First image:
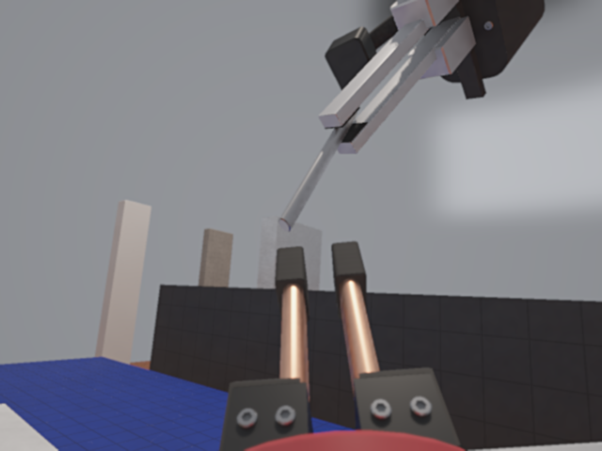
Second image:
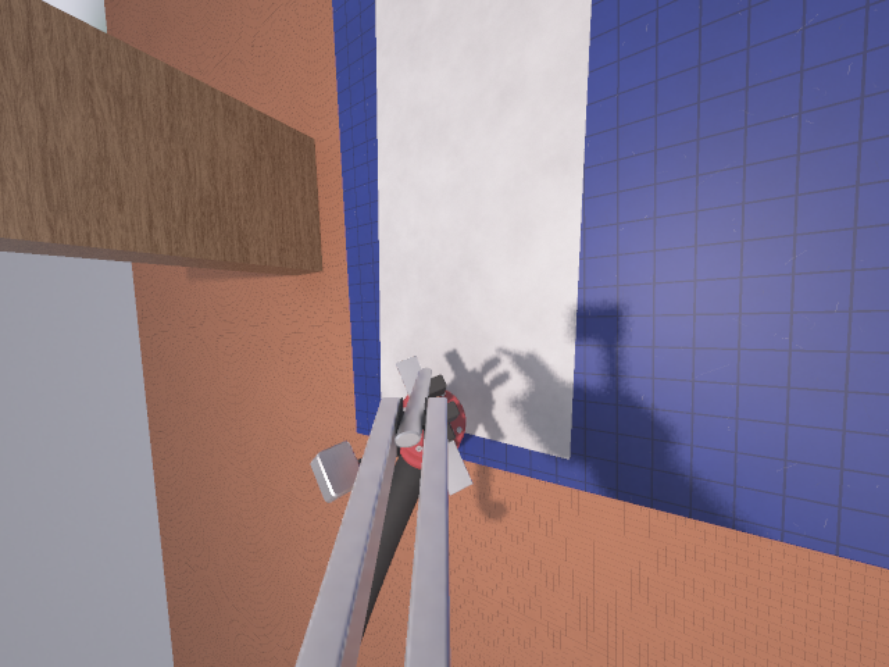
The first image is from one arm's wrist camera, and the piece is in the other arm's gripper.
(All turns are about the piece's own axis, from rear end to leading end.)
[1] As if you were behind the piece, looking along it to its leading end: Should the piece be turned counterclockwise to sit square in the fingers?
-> no
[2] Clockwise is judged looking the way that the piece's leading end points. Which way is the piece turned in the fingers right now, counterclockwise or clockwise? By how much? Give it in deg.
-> 15° counterclockwise
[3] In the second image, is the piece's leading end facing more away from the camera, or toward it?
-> away
